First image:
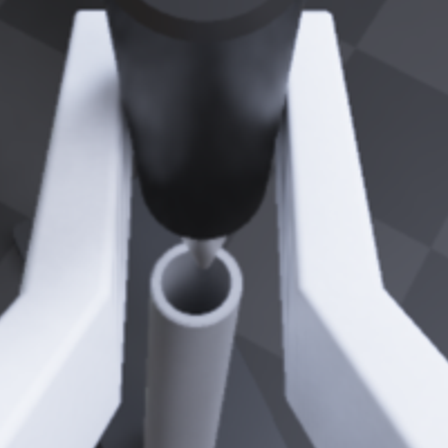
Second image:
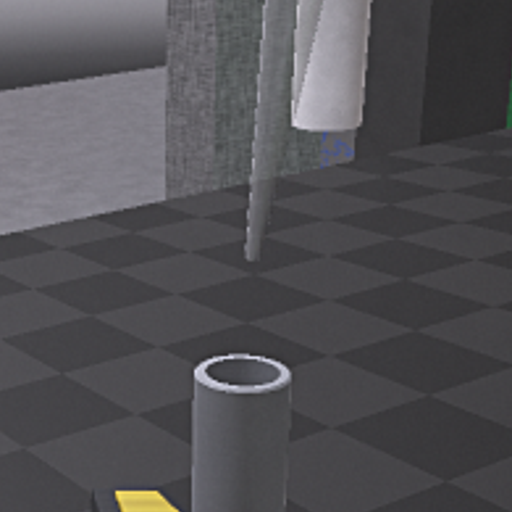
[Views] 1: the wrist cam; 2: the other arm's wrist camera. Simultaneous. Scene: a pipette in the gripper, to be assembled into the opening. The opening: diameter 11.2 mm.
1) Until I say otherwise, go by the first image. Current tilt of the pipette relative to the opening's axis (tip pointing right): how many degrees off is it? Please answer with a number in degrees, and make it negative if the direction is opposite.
1
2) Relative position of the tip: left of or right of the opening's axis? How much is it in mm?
Right, 0.8 mm
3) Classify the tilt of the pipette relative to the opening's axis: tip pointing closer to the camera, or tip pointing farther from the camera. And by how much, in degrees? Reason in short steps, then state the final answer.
If it were straight, the pipette would be seen about 25° from end-on
It's seen about 9° from end-on
Its upper end leans 25 - 9 = 16° closer to the camera, so its tip points farther from the camera
Final answer: Farther, 16°
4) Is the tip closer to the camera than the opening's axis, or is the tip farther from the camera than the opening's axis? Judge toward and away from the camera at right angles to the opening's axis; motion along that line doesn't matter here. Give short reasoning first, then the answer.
The first image: tip at (203, 261), opening at (196, 282)
The second image: tip at (252, 260), opening at (242, 371)
Let g be the gap along the axis, d the offset away from the first image's camera, and s the offset to the right in the first image
s ≈ 0.8 mm
In the first image it looks 3.0 mm out along the axis: 0.41 g + 0.91 d = 3.0
In the second image it looks 16.8 mm out along the axis: 0.92 g - 0.35 d + 0.14 s = 16.8
Solving: g = 16.6 mm, d = -4.2 mm
Final answer: Closer
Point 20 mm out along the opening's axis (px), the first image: (202, 225)
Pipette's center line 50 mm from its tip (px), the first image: (204, 186)
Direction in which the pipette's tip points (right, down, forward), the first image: [-0.11, 0.34, 0.94]
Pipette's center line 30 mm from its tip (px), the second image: (284, 57)
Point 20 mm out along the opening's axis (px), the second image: (247, 245)
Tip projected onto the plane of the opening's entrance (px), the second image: (248, 362)
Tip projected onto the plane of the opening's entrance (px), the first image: (198, 306)
